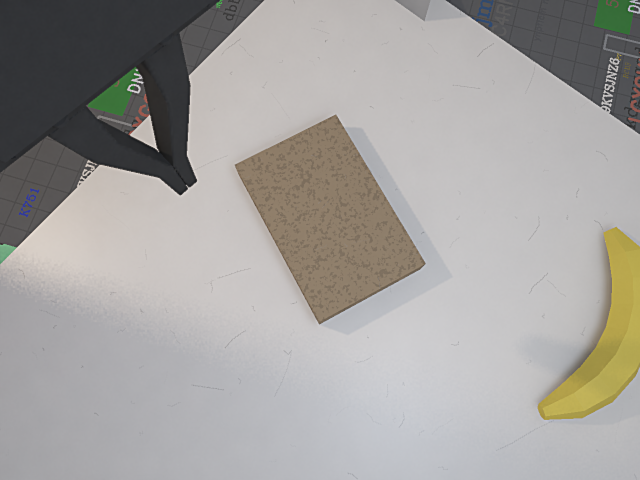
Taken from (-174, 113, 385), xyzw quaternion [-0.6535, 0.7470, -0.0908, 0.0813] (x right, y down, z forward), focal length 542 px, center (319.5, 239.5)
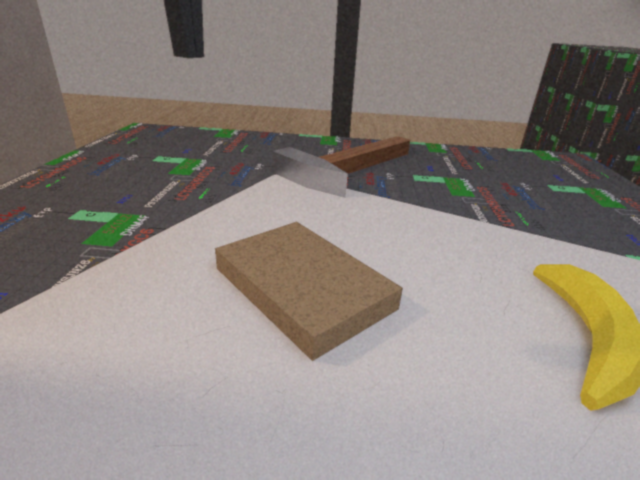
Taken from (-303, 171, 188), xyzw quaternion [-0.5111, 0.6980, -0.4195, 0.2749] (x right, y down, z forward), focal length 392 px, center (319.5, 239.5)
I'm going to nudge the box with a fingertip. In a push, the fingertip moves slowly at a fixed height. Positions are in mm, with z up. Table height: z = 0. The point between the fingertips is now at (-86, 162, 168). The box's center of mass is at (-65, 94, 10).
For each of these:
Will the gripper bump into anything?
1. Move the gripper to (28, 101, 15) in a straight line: No.
